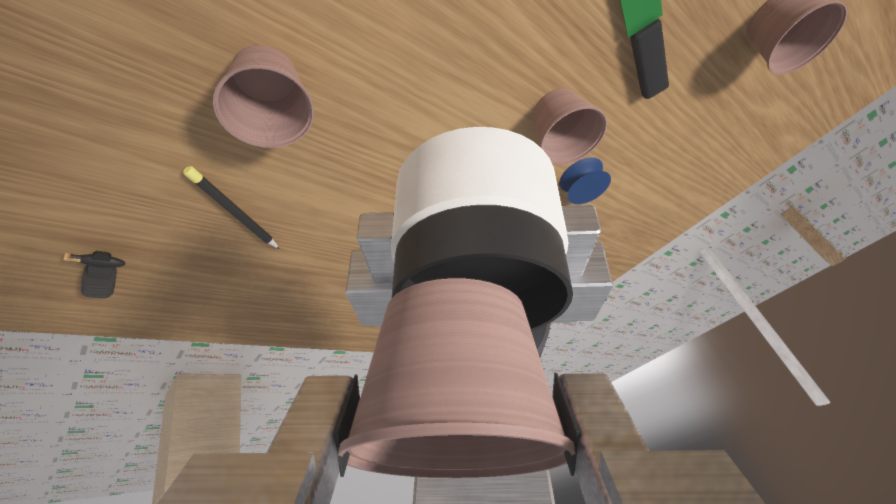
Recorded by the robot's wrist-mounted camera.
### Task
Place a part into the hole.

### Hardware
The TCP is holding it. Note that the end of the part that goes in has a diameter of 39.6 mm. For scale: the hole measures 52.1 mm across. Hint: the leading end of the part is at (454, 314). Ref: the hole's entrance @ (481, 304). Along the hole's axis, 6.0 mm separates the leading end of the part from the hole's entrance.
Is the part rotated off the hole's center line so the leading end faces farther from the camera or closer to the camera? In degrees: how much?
1° farther
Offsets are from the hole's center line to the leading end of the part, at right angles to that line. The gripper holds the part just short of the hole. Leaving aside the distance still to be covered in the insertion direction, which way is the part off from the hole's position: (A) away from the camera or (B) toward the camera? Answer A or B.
B
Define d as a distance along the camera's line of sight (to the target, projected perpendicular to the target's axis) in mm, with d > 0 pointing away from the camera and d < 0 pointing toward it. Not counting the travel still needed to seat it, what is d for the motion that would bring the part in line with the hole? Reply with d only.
5
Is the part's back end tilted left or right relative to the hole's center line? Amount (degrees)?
0°
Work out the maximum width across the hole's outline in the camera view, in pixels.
171
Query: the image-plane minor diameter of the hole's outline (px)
80
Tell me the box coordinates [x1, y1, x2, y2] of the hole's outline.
[396, 257, 567, 337]
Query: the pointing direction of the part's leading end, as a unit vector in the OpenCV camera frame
[0.00, -0.81, 0.58]
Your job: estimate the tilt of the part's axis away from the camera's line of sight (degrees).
63
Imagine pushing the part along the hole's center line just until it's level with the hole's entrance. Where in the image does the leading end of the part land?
(454, 296)
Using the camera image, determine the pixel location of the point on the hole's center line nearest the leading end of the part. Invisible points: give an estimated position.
(482, 321)
